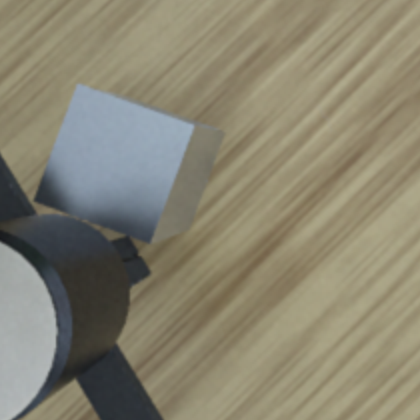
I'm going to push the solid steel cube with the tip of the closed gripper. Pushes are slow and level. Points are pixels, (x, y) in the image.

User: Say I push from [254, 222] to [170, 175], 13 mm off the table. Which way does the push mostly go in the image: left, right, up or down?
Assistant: left

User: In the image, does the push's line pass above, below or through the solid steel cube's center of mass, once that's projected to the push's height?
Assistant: Through it

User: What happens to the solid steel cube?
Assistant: It slides along with almost no turn.
